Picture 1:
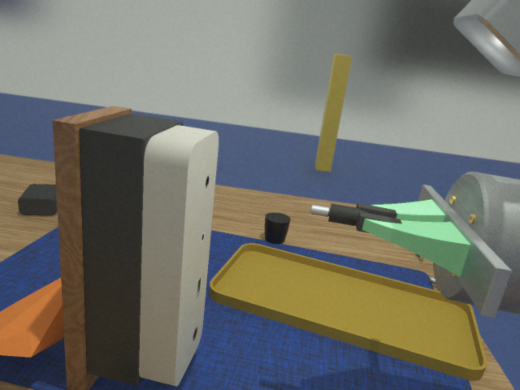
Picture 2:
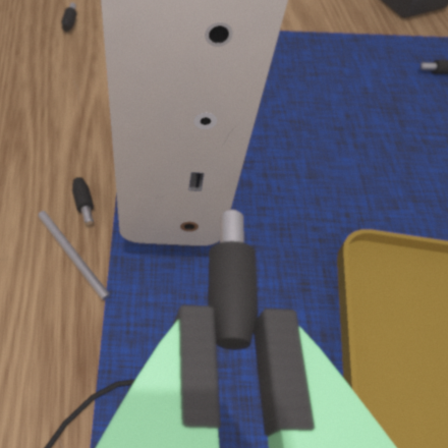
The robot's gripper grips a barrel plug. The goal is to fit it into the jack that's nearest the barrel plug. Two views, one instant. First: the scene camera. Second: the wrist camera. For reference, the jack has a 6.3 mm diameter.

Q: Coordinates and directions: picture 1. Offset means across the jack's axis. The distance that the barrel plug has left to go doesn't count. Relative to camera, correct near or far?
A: Near
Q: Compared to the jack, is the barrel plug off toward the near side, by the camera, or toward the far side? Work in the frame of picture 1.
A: Toward the far side, 4 mm.
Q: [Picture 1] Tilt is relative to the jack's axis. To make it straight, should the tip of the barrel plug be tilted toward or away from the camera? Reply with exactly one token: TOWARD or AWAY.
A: TOWARD
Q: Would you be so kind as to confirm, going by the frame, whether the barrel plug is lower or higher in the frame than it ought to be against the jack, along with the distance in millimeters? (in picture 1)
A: Lower, 5 mm
